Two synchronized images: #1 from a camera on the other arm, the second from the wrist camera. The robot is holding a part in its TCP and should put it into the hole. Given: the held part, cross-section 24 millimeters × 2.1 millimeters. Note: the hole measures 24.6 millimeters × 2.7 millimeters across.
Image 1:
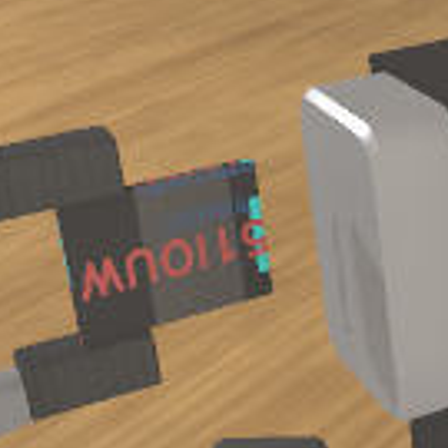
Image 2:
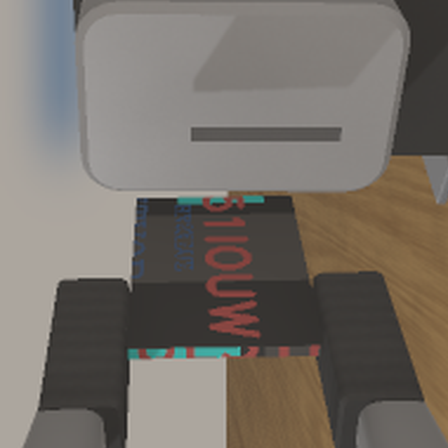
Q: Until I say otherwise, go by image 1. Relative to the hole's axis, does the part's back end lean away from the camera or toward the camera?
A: toward
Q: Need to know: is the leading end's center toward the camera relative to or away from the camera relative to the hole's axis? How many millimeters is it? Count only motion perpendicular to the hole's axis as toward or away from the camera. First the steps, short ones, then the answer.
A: Image 1: leading end at (262, 225), hole at (339, 269)
Image 2: leading end at (213, 201), hole at (266, 134)
Let g be the gap along the axis, d the offset away from image 1's camera, and s the offset downward in image 1
s ≈ -10.5 mm
In image 1 it looks 10.6 mm out along the axis: 0.96 g + 0.28 d + 0.01 s = 10.6
In image 2 it looks 8.7 mm out along the axis: 0.55 g + 0.82 d - 0.16 s = 8.7
Solving: g = 10.8 mm, d = 1.3 mm
Final answer: 1.3 mm away
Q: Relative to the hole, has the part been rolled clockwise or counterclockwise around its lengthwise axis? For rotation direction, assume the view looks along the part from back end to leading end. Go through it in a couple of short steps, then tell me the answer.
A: Across its leading end, its midline runs from (252, 158) to (271, 291)
Matched to the hole, that would run from (253, 159) to (270, 290)
So it's rolled about 2° counterclockwise
Final answer: counterclockwise
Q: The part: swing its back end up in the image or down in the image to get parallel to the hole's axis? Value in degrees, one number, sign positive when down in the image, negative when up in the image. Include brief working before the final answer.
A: Leading end at (262, 225)
30 mm back along its center line: (81, 272)
If it were straight, that would be at (79, 272)
The difference has a component of 1.0 px down in the image
At about 6.32 px/mm, that's 1.0 / 6.32 = 0.2 mm
Its back end leans asin(0.2 / 30) = 0° that way
Final answer: 0
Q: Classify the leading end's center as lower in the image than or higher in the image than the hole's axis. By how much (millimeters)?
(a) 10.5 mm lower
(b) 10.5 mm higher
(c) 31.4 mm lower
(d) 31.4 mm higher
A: b
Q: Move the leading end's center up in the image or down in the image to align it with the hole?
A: down
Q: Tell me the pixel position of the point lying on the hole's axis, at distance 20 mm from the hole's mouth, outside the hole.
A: (225, 300)
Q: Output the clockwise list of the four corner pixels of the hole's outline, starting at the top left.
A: (328, 200), (334, 205), (350, 336), (344, 330)
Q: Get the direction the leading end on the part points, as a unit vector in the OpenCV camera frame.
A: [0.85, -0.22, 0.47]
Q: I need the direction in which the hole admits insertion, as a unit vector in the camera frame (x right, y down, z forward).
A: [0.87, -0.22, 0.43]
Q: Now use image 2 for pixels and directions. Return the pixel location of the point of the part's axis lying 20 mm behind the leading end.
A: (220, 287)
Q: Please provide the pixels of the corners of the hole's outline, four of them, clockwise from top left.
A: (191, 127), (342, 127), (340, 141), (191, 141)
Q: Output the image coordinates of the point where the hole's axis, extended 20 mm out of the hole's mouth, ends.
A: (281, 209)
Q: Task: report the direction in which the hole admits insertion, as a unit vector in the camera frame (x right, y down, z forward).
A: [-0.02, -0.51, 0.86]
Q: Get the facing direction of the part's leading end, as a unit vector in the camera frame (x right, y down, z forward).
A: [-0.01, -0.48, 0.88]
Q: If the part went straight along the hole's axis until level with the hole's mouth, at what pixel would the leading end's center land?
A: (210, 162)
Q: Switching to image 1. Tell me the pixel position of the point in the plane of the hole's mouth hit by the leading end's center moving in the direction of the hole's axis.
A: (321, 210)
